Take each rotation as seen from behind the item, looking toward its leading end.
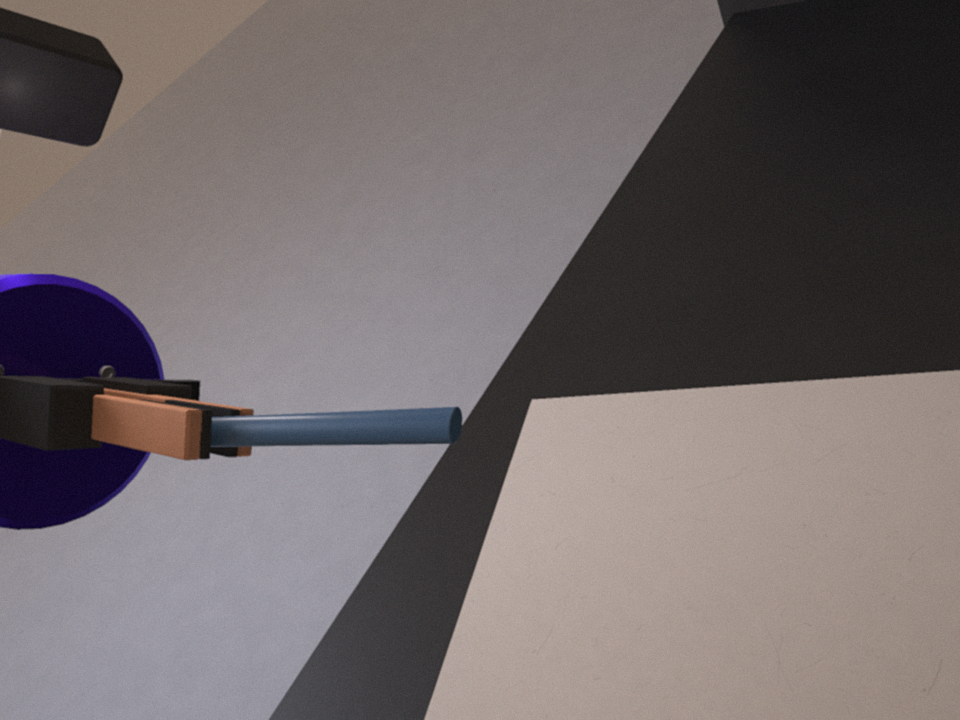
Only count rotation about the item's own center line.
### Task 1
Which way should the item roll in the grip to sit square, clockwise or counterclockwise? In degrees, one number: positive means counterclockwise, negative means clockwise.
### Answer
-19.9

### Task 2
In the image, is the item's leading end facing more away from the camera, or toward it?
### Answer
toward

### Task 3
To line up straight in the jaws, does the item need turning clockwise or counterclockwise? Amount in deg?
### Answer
clockwise, 19.9°
